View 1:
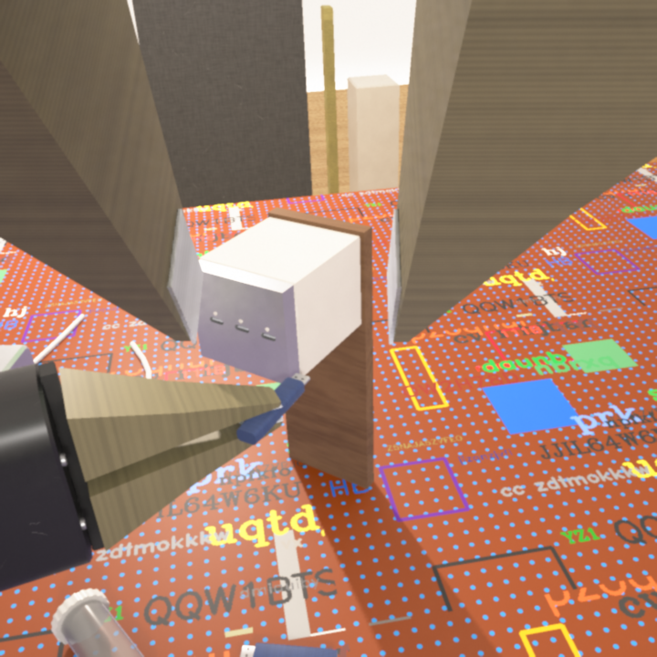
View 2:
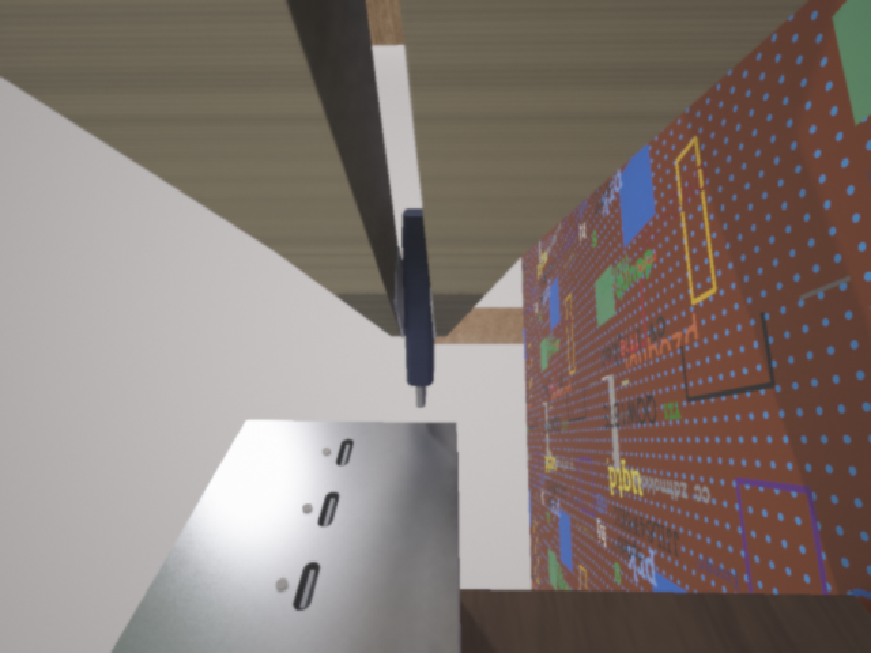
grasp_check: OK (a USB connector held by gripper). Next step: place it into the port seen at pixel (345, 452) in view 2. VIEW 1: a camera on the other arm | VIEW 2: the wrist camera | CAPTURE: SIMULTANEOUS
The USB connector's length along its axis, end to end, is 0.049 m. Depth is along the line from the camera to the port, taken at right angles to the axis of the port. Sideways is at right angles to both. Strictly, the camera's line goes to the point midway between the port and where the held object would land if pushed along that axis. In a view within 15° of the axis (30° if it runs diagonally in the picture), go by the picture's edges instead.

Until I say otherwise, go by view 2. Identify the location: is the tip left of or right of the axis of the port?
right

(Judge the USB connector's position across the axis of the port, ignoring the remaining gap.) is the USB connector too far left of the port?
no

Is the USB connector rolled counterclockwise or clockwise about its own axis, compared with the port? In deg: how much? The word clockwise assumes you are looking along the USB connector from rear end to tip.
0°

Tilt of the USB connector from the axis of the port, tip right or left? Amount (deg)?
1° left

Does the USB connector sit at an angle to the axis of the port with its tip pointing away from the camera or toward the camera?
toward

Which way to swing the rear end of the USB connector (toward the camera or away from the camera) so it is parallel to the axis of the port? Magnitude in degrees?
4° toward

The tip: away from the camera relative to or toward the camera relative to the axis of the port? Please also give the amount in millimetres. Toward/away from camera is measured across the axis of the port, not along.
16 mm away

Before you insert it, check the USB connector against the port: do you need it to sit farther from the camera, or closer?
Closer
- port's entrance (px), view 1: (268, 337)
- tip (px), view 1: (302, 376)
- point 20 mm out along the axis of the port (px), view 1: (242, 357)
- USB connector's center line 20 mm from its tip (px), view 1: (281, 399)
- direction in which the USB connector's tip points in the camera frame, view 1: [0.47, -0.48, 0.74]
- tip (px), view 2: (421, 400)
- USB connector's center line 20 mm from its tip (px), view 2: (419, 330)
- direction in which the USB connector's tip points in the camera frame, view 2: [0.00, 0.91, 0.41]
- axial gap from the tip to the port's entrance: 0 mm
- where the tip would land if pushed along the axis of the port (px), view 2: (421, 401)
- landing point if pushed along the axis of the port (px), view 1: (303, 376)
